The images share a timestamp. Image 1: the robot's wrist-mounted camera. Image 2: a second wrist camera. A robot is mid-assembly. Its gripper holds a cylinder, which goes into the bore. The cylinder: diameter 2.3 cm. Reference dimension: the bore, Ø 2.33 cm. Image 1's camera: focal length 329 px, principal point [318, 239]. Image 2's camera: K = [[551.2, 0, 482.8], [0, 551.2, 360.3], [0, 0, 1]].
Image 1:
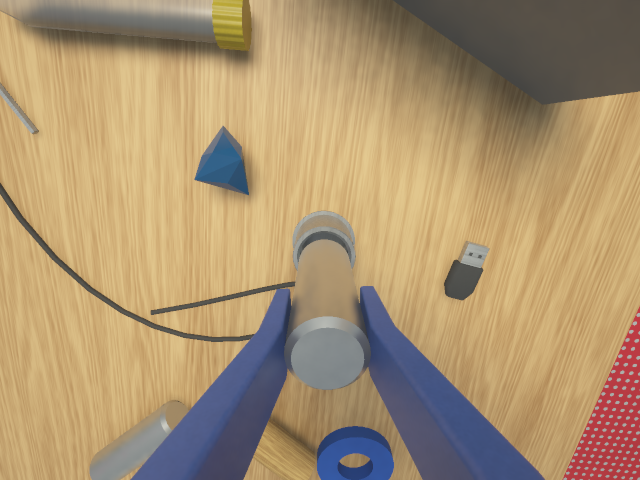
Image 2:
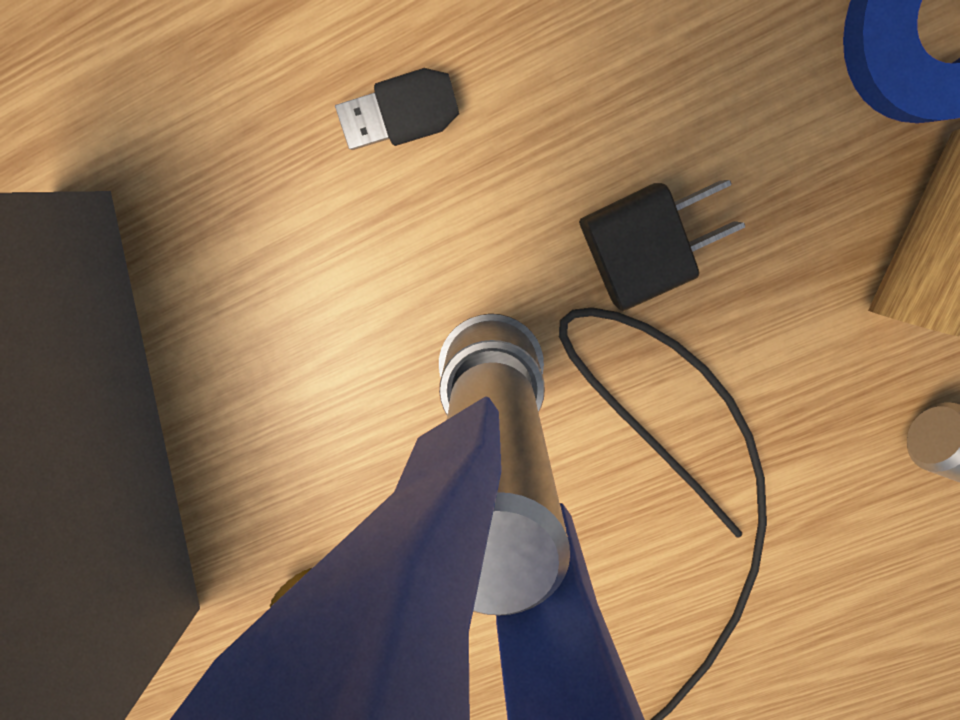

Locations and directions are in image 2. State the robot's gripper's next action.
It's lined up and straight, so push it straight in.

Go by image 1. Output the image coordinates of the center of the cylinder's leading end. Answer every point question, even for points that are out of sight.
[324, 262]

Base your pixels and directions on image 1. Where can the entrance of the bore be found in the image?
[324, 257]

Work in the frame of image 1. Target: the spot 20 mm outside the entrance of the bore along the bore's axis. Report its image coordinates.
[324, 273]

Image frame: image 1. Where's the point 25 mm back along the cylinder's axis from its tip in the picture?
[325, 285]

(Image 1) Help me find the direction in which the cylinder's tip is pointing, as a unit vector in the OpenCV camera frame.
[0.00, -0.30, 0.95]

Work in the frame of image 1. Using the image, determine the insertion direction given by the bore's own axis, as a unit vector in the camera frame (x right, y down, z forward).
[0.00, -0.30, 0.95]

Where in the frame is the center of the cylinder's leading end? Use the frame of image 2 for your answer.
[492, 400]

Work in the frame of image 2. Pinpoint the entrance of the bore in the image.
[492, 391]

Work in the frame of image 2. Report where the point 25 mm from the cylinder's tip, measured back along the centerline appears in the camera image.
[493, 440]

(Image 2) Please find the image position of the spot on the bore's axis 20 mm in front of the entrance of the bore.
[492, 419]

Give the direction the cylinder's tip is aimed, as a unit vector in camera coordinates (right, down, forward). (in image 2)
[0.00, -0.30, 0.95]

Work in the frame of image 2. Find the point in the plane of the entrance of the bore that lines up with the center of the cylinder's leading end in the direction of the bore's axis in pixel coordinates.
[492, 391]

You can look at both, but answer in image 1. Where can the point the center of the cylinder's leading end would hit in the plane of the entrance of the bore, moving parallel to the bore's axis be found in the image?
[324, 257]

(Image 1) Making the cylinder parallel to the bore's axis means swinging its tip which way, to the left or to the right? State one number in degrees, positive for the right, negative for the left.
0
